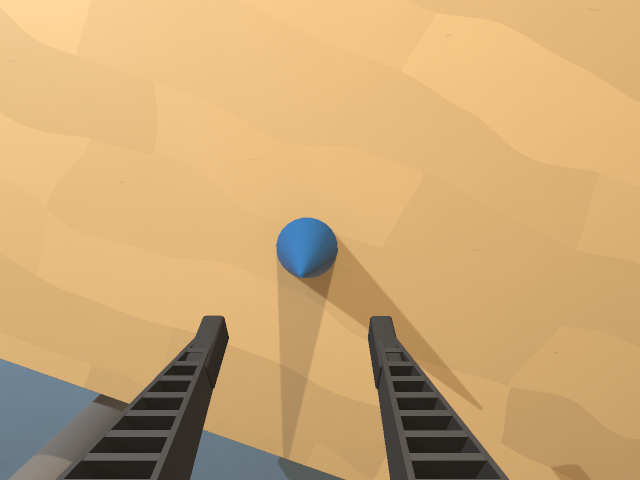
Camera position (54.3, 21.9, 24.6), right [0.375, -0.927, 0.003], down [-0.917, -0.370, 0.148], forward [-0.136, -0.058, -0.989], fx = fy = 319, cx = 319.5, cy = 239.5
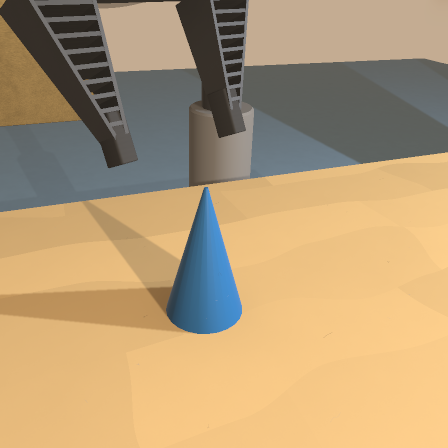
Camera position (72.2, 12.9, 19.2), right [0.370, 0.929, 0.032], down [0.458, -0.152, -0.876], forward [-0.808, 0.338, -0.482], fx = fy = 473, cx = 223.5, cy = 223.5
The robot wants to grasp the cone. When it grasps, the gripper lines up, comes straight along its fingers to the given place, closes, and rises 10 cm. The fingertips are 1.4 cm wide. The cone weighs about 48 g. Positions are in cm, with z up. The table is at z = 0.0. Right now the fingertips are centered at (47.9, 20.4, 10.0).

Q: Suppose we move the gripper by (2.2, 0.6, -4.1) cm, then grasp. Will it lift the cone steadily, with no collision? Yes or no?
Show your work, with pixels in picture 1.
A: Open fingertips: (249, 262) and (363, 262)
Their height above the table: 5.9 cm
Way in: clear.
The fingers overlap it by 2.2 cm from their tips.
Width at the pads: 1.5 cm
Once gripped, the pads press on it about 15° from head-on.
Weight: about 48 g
Center of mass: (305, 253)
The pads can hold that.
Answer: Yes

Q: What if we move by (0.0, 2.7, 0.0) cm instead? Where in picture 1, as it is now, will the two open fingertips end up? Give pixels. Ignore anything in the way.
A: (173, 307) and (316, 307)

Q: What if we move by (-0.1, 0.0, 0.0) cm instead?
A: (226, 328) and (368, 328)
